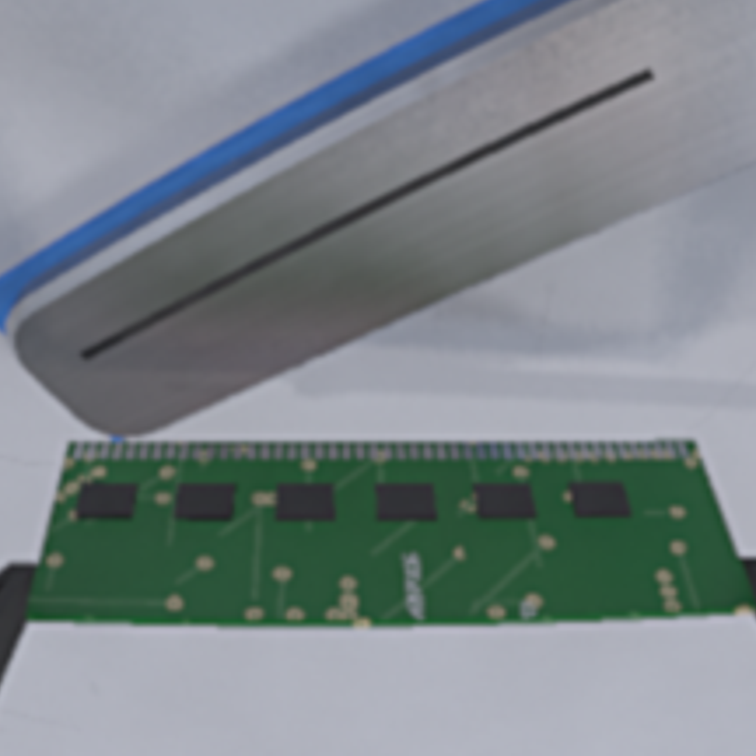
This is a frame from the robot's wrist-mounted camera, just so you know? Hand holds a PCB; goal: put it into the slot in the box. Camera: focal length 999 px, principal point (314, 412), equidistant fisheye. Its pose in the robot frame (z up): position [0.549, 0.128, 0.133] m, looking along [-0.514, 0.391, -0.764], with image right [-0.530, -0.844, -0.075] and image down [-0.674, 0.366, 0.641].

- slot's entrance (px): (337, 223)
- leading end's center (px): (388, 444)
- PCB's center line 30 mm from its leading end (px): (400, 602)
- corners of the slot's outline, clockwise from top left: (87, 348), (635, 73), (640, 85), (95, 356)
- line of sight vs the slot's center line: 33°
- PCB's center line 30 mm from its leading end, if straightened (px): (393, 610)
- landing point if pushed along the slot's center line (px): (386, 377)
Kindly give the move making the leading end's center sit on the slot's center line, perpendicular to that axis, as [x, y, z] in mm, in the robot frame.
[28.9, -8.6, 2.5]
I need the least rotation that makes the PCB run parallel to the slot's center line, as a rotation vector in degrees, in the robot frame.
[-3, -2, 0]
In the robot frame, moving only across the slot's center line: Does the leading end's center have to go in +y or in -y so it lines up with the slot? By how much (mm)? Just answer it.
-y, 8.6 mm
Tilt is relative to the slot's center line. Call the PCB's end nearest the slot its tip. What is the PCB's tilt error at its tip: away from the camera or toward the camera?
The tip is off by 3° away from the camera.
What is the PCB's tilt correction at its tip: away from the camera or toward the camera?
The tip needs 3° toward the camera.
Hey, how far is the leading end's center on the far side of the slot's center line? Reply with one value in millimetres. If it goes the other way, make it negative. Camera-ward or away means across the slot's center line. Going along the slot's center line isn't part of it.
29.4
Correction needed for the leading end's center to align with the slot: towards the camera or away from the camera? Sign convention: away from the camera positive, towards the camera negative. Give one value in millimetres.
-29.4
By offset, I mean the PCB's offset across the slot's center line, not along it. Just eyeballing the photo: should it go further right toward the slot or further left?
It should go further left.
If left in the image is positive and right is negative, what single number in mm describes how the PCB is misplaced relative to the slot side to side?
-7.0 mm
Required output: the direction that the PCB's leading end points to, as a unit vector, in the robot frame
[0.06, 0.05, -1.00]
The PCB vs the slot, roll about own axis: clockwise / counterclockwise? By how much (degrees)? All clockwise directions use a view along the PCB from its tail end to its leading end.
clockwise, 32°
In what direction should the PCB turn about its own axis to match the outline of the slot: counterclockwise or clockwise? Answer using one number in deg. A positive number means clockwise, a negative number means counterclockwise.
-32
